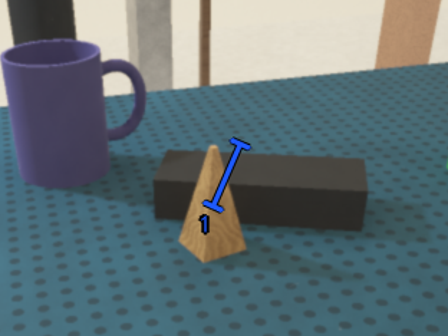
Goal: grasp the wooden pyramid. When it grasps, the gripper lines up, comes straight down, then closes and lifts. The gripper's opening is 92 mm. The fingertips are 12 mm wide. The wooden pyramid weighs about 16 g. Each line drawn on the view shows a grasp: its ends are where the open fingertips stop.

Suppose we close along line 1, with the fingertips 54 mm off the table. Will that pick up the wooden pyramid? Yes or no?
No
